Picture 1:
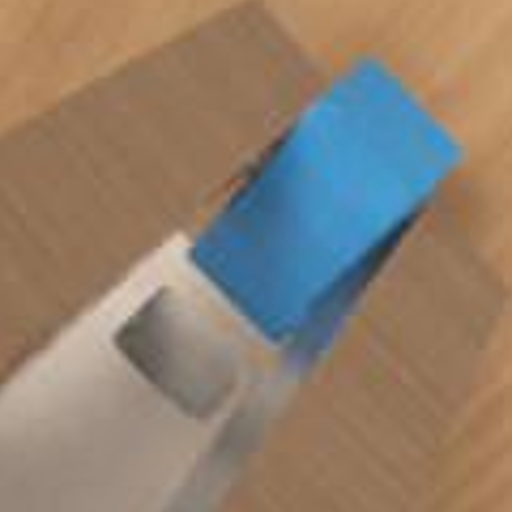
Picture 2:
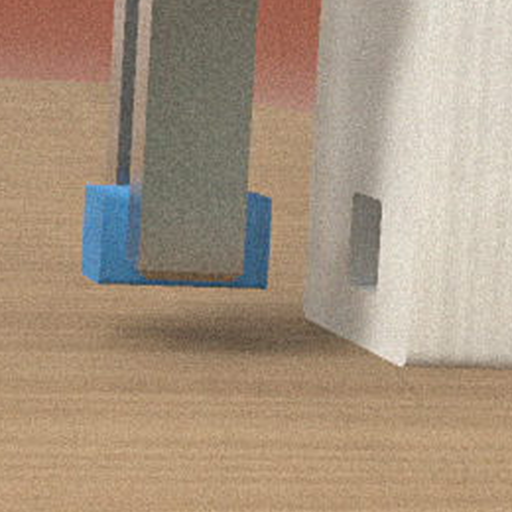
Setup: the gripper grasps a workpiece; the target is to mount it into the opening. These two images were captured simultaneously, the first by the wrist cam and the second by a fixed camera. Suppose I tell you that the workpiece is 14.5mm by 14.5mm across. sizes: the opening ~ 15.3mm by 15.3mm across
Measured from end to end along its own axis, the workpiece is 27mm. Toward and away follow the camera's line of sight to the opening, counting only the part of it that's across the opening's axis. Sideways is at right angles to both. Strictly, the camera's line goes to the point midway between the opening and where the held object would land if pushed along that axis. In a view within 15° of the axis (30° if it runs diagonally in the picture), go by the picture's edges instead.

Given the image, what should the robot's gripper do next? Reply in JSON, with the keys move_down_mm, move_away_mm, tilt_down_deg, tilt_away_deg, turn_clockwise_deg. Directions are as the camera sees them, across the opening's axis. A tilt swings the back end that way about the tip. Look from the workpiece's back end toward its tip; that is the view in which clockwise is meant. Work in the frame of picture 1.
{"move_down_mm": 0.0, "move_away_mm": 0.0, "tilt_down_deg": 0, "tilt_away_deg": 0, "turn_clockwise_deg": 0}
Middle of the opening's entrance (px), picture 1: [182, 352]
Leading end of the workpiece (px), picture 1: [256, 271]
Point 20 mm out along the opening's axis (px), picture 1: [265, 261]
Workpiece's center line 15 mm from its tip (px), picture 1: [328, 193]
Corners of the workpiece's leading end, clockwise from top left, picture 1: [182, 254], [238, 202], [324, 286], [277, 347]
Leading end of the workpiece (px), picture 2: [257, 239]
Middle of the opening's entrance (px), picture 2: [364, 243]
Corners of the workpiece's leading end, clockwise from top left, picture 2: [248, 190], [272, 198], [267, 290], [242, 278]
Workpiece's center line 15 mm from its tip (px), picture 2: [166, 236]
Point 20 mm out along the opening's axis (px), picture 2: [245, 238]
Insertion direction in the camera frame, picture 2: [0.98, 0.05, 0.20]
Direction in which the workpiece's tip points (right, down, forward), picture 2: [0.98, 0.05, 0.20]
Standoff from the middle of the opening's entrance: 18.0 mm
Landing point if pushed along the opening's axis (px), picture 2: [364, 243]
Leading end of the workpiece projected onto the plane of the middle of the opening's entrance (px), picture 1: [182, 352]
